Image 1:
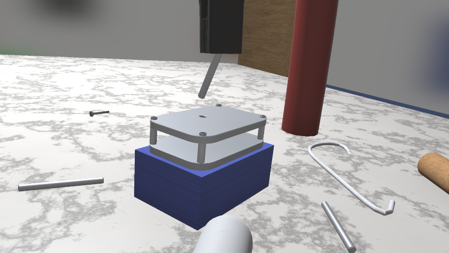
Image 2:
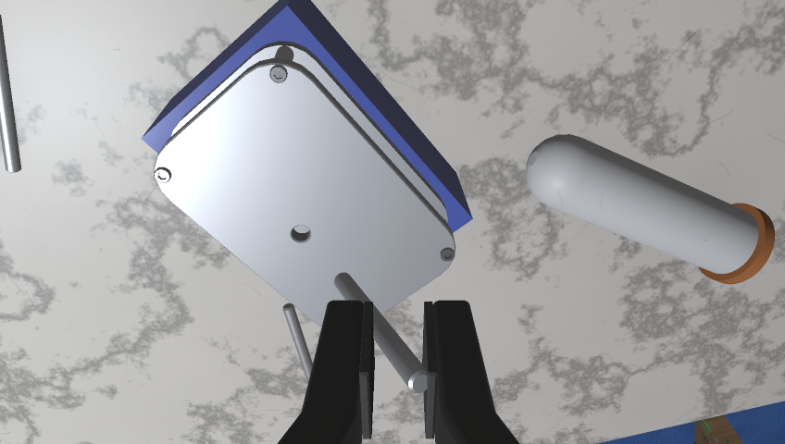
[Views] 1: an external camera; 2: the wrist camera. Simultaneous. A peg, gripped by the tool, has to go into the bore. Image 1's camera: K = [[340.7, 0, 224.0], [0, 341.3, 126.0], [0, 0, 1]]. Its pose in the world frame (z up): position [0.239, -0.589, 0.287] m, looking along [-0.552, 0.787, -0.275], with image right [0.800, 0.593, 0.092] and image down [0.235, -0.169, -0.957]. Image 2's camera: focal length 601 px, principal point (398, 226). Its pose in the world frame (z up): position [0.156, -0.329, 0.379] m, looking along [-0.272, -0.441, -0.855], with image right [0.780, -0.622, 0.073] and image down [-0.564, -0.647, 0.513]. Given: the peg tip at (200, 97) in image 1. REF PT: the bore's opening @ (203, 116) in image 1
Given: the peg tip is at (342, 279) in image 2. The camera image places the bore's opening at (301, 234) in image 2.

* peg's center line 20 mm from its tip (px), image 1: (210, 72)
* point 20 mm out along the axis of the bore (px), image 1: (205, 90)
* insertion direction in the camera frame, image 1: [-0.09, 0.96, 0.27]
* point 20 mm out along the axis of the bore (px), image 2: (296, 272)
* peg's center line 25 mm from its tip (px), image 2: (369, 315)
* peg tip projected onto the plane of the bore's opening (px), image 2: (342, 247)
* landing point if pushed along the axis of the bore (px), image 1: (199, 120)
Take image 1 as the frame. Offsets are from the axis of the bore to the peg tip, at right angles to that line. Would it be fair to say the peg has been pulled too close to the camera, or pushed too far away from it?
pulled
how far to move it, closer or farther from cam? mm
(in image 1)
farther, 13.2 mm
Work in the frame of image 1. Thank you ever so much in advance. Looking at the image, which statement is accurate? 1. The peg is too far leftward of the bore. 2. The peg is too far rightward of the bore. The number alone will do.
1
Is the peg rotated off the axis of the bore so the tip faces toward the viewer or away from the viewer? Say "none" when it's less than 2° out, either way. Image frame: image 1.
away
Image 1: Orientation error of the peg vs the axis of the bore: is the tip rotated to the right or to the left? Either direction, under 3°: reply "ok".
left
